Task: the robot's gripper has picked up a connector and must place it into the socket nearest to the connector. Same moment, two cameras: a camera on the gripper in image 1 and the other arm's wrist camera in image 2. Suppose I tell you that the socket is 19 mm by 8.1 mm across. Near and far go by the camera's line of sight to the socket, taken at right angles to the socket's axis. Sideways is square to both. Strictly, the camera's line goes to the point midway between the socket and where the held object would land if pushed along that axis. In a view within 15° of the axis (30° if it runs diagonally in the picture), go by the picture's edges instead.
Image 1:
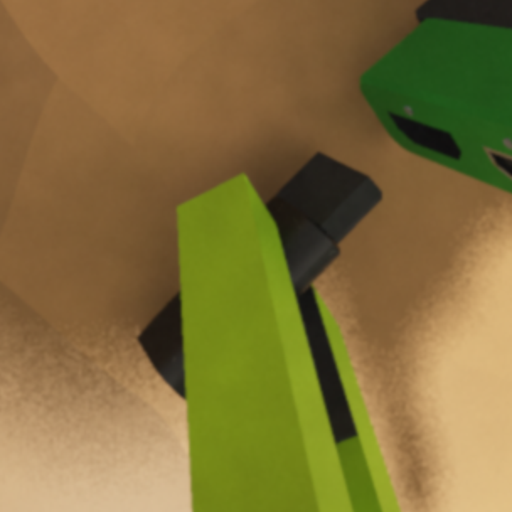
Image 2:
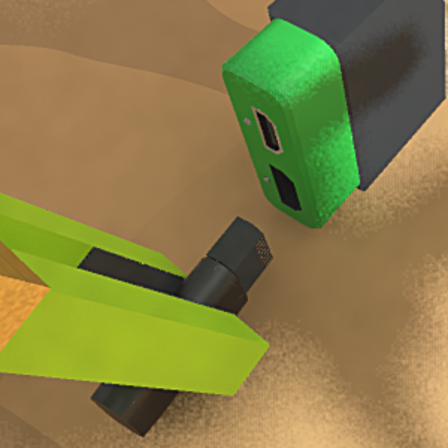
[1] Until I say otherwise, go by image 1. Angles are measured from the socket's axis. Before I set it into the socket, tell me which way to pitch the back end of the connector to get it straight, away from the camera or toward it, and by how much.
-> Toward the camera by 3°
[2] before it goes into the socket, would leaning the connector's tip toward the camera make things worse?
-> yes
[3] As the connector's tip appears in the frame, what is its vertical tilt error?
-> Tip tilted up
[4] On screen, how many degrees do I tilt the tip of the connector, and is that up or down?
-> 4°, down
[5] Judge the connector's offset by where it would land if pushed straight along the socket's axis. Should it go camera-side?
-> Yes.
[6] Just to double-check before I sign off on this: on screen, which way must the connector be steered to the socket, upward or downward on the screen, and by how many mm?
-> Downward, 3.5 mm
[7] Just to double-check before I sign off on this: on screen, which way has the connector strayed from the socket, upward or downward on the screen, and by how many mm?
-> Upward, 3.5 mm
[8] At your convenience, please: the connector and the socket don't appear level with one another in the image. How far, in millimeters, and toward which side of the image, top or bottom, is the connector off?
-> Toward the top, 3.5 mm
